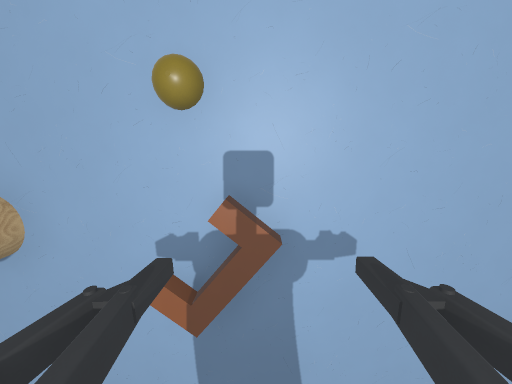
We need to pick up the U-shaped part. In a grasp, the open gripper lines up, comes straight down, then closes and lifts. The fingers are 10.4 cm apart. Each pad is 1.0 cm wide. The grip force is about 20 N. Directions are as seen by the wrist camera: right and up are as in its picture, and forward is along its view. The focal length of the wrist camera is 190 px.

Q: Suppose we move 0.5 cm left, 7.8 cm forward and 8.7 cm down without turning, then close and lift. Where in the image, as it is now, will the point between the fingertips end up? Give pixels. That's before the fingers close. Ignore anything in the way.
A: (255, 323)

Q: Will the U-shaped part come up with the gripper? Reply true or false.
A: false
